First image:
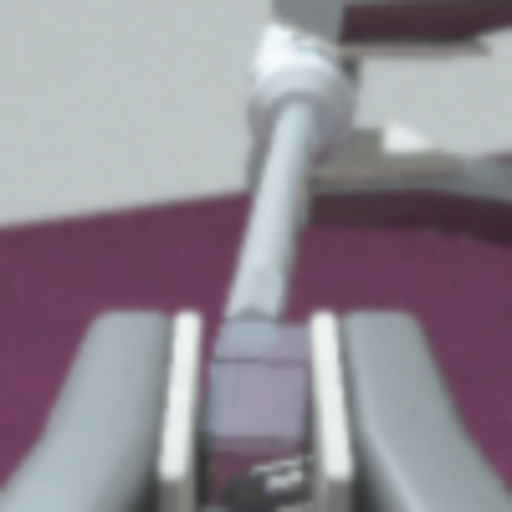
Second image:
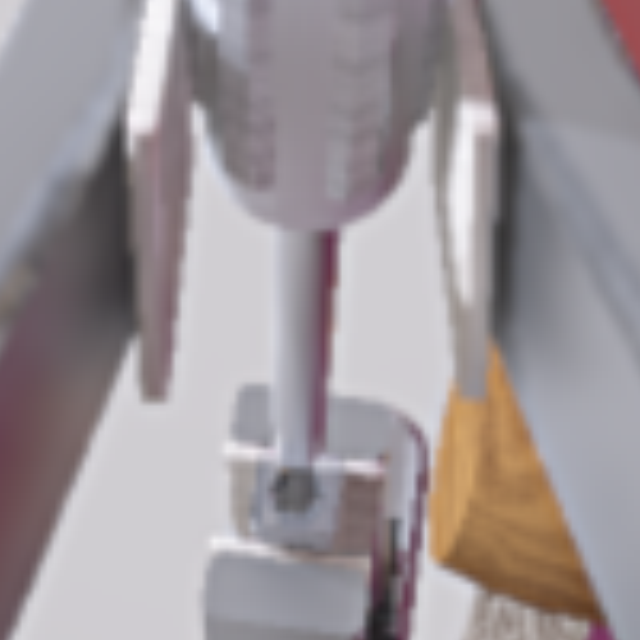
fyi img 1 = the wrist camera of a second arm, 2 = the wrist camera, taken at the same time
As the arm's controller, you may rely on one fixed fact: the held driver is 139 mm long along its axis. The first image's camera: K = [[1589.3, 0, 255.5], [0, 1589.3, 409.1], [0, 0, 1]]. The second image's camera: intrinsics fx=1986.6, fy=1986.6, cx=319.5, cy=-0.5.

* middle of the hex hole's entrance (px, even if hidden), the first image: (268, 371)
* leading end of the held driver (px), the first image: (252, 330)
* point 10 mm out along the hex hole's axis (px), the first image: (276, 330)
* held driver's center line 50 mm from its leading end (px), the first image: (285, 183)
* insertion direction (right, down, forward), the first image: [-0.08, 0.44, -0.89]
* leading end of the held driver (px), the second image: (299, 445)
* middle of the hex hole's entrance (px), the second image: (297, 490)
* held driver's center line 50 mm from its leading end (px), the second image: (304, 287)
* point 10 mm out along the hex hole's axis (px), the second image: (296, 465)
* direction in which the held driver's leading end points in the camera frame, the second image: [-0.02, 0.48, 0.87]
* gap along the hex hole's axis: 9.7 mm
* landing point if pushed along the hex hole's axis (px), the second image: (300, 469)
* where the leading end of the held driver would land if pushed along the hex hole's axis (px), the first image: (243, 371)
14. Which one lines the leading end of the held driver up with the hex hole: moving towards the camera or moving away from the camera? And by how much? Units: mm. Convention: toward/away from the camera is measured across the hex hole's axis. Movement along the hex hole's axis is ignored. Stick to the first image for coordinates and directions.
towards, 0.5 mm
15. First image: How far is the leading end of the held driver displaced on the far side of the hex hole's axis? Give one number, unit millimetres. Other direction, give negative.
0.5
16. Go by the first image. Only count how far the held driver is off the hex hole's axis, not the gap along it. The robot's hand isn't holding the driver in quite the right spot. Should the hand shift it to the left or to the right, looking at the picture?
It should shift it to the right.
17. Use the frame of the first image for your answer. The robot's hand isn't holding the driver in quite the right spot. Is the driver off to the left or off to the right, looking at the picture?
It's off to the left.
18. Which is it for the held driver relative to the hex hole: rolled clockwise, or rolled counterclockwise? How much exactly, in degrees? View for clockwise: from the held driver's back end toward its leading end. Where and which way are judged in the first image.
clockwise, 5 degrees
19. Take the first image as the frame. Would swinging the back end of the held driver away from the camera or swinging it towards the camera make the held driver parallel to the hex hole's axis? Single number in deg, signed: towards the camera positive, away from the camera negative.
1
